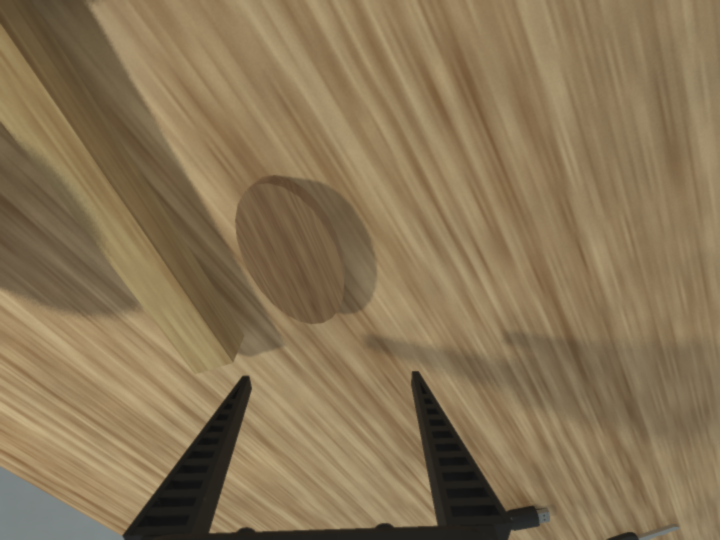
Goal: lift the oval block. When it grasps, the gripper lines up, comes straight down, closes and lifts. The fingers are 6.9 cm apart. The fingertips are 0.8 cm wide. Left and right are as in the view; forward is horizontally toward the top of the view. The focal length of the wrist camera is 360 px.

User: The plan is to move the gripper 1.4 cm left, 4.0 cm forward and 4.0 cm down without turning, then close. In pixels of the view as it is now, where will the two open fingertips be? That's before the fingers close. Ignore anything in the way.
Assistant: (229, 257) and (375, 254)

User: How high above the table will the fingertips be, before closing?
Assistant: 0.8 cm

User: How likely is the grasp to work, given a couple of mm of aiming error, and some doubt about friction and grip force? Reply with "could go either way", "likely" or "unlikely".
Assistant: likely

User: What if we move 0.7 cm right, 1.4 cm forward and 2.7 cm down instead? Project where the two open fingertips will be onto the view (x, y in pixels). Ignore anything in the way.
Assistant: (274, 318) and (418, 315)

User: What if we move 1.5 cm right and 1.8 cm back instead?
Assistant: (290, 411) and (442, 407)
